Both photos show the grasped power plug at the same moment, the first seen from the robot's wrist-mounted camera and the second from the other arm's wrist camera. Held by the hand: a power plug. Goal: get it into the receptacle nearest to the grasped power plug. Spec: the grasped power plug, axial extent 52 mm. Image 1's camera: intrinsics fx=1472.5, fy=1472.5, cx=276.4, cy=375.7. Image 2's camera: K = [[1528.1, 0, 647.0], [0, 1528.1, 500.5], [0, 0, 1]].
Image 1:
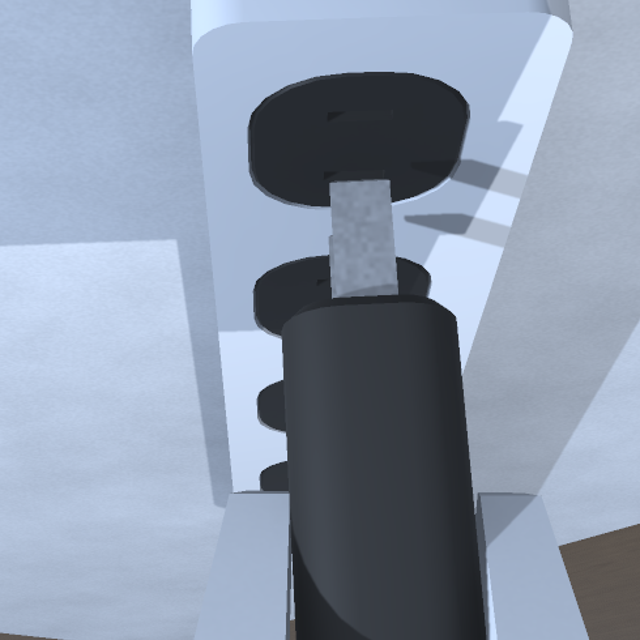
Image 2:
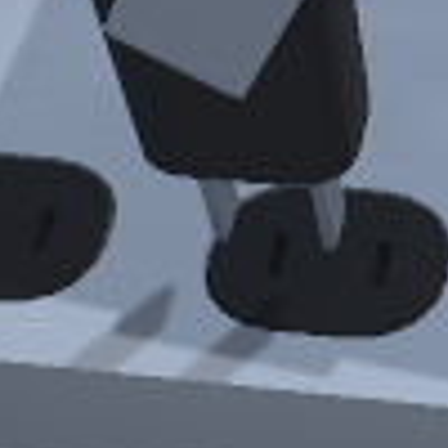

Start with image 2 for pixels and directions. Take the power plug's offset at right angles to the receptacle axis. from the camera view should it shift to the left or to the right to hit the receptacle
to the right
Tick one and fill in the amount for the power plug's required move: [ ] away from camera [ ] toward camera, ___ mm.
Toward camera, 1.8 mm
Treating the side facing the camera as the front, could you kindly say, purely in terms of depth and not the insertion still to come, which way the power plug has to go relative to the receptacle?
Toward the front
